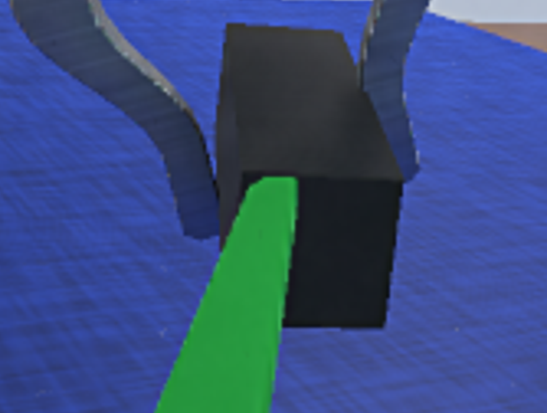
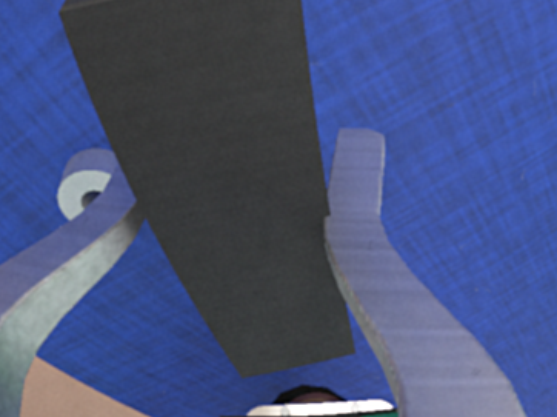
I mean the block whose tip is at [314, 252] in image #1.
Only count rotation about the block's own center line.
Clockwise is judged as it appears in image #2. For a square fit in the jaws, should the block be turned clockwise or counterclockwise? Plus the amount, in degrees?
19.6 degrees clockwise
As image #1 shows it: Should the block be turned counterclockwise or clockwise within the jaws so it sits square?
counterclockwise
